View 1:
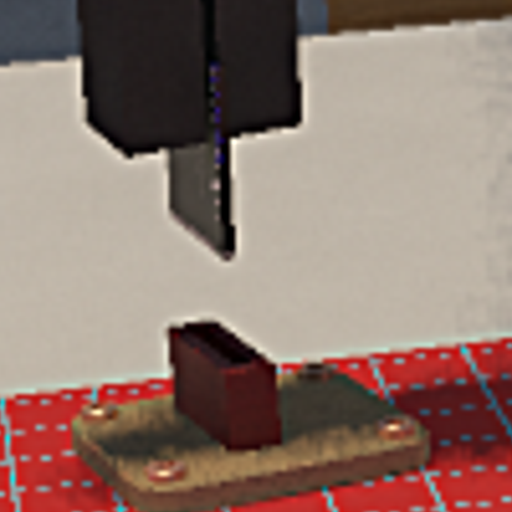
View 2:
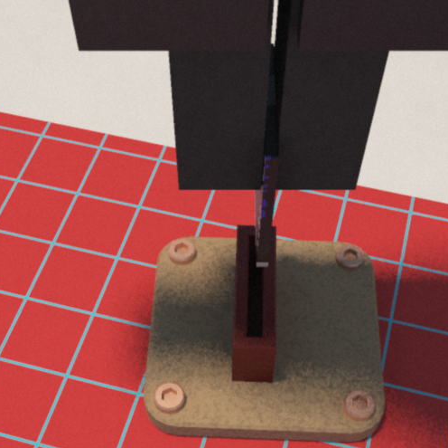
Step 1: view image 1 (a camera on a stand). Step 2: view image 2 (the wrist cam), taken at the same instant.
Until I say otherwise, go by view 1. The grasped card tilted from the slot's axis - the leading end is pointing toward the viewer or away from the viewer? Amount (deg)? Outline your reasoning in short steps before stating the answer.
If it were straight, the grasped card would be seen about 76° from end-on
It's seen about 71° from end-on
Its rear end leans 76 - 71 = 5° toward the viewer, so its leading end points away from the viewer
Answer: Away, 5°
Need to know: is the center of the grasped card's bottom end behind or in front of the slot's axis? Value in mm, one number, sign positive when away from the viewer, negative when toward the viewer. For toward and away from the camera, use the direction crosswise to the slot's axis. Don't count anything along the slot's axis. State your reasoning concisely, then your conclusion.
View 1: leading end at (202, 238), slot at (219, 343)
View 2: leading end at (260, 212), slot at (255, 282)
Let g be the gap along the axis, d the offset away from view 1's camera, and s the offset to the right in view 1
s ≈ -1.2 mm
In view 1 it looks 17.0 mm out along the axis: 0.96 g + 0.28 d = 17.0
In view 2 it looks 13.3 mm out along the axis: 0.57 g + 0.79 d - 0.21 s = 13.3
Solving: g = 16.3 mm, d = 4.7 mm
Answer: 4.7
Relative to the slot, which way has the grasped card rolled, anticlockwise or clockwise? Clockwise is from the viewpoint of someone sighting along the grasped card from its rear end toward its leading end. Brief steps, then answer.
Across its leading end, its midline runs from (196, 240) to (208, 237)
Matched to the slot, that would run from (196, 239) to (208, 237)
So it's rolled about 2° anticlockwise
Answer: Anticlockwise
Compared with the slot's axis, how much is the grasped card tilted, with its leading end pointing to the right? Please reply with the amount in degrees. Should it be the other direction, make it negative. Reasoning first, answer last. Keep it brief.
Leading end at (202, 238)
10 mm back along its center line: (199, 179)
If it were straight, that would be at (197, 178)
The difference has a component of 1.9 px to the right
At about 6.3 px/mm, that's 1.9 / 6.3 = 0.3 mm
Its rear end leans asin(0.3 / 10) = 2° that way, so its leading end points to the left
Answer: -2
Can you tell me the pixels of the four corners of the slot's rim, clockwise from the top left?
(186, 327), (204, 324), (254, 360), (235, 364)
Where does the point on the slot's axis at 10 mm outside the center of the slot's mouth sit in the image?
(214, 283)
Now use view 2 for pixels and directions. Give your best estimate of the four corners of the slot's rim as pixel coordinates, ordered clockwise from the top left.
(249, 233), (263, 234), (262, 336), (246, 335)
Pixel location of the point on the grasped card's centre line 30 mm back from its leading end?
(269, 105)
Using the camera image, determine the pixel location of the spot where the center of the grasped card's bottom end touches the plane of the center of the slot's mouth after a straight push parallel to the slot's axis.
(257, 263)
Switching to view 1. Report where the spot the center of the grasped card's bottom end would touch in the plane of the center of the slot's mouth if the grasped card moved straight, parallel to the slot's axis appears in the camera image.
(211, 336)
